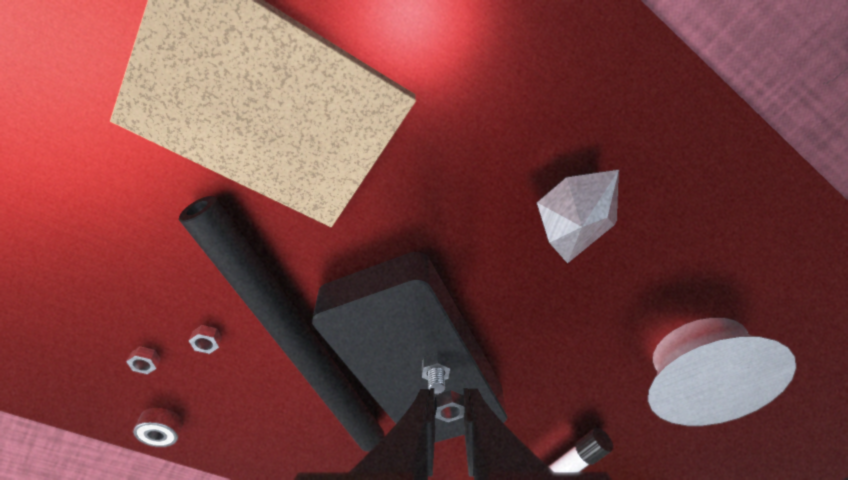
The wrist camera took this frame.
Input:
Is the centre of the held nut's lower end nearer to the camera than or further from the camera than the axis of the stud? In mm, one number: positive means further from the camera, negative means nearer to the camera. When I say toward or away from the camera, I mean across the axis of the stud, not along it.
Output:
-0.3

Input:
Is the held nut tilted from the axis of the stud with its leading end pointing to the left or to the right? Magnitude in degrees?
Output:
Left, 3°

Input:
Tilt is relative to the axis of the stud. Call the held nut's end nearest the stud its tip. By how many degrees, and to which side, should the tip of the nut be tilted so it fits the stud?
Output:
3° to the right

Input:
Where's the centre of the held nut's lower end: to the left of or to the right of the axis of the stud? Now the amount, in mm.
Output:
Right, 3.7 mm

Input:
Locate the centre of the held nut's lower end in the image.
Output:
[448, 399]

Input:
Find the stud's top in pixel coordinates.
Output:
[436, 388]

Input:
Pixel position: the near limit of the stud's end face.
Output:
[436, 383]

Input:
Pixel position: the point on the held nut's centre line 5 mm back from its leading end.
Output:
[450, 412]

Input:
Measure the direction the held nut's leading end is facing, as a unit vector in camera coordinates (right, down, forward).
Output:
[-0.09, -0.60, 0.80]

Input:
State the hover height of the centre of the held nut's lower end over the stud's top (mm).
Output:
5.0 mm

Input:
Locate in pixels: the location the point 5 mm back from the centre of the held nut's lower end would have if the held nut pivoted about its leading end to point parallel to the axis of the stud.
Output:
[449, 412]

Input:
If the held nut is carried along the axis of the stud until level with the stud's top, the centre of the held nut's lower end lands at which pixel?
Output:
[447, 387]
